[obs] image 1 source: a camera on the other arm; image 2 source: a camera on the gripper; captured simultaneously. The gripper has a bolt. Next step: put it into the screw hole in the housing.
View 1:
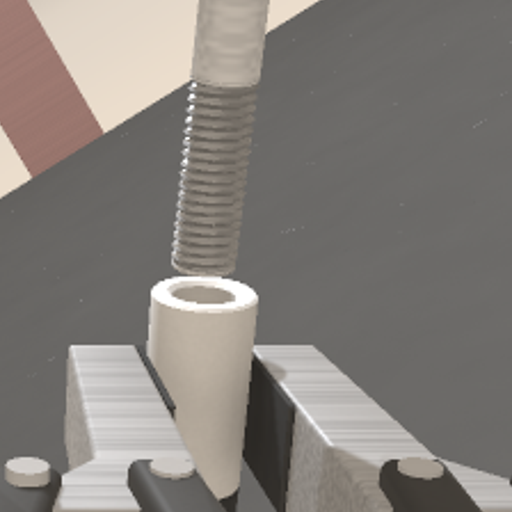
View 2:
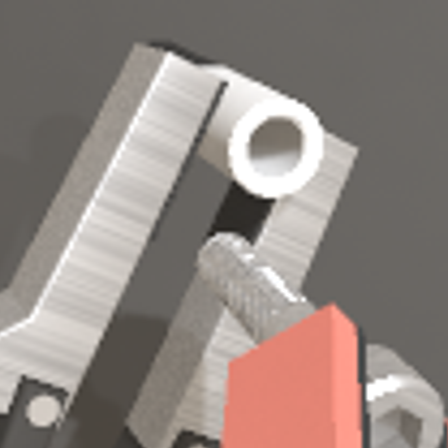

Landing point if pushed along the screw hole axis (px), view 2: x=202, y=239
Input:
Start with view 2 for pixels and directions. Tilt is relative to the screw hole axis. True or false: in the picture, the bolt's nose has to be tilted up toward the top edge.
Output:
False
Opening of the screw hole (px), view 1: x=204, y=291
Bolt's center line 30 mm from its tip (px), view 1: x=231, y=16
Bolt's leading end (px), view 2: x=223, y=259
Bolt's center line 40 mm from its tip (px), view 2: x=359, y=404
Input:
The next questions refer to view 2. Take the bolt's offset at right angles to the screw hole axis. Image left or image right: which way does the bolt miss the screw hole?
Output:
Image left
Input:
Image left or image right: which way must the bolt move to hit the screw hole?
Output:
Image right
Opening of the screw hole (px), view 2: x=278, y=149
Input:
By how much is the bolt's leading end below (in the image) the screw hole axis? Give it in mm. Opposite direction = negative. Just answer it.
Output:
11.8
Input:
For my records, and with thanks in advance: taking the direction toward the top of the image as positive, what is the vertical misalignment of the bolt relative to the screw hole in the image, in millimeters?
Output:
-11.8 mm
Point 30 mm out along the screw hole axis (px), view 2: x=378, y=209
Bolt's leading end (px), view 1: x=202, y=267
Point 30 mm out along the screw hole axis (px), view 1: x=223, y=68
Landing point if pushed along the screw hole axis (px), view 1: x=197, y=334
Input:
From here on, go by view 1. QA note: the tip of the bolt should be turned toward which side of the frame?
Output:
Right
